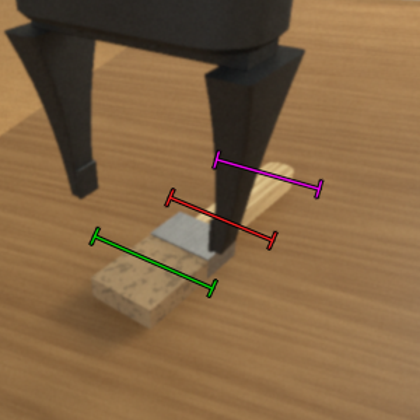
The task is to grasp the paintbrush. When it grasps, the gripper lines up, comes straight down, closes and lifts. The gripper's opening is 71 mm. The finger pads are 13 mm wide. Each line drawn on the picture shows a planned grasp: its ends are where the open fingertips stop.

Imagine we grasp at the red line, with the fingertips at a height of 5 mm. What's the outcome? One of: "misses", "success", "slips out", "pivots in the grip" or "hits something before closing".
success
